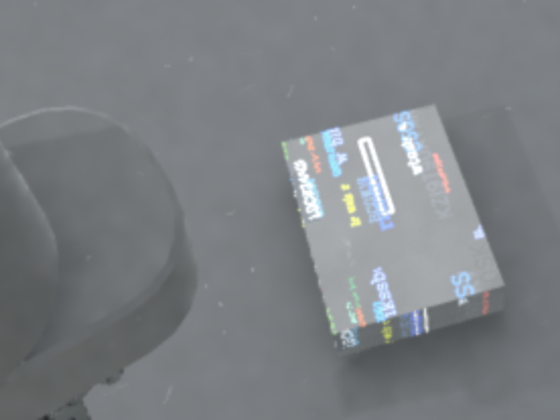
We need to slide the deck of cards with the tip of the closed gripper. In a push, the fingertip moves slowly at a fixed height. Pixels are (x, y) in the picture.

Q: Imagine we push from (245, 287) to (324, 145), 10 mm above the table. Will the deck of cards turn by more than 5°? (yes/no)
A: yes
